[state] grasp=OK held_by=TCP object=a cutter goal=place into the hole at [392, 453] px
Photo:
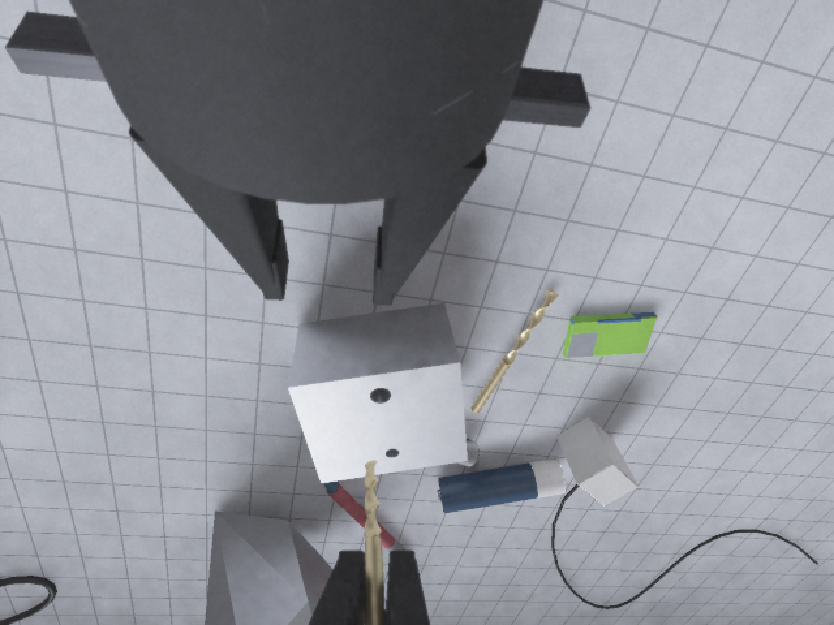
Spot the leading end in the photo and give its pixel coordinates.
(371, 463)

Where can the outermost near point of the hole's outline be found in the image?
(392, 448)

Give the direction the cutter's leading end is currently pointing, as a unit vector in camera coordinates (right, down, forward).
[-0.11, -0.28, 0.95]

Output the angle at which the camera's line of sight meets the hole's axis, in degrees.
50°

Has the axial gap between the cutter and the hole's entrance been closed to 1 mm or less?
No

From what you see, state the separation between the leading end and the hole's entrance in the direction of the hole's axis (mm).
15.3 mm

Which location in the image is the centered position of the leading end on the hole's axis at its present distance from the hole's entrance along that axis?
(394, 485)

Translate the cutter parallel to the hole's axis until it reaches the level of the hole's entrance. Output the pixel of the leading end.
(370, 431)

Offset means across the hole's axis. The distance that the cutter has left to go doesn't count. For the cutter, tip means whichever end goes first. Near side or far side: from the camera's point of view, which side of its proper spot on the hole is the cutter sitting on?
Near side

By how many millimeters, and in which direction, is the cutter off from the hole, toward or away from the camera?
13.6 mm toward the camera

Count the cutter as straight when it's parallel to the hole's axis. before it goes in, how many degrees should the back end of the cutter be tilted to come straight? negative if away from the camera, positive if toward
-18°

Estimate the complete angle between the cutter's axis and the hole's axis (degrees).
18°
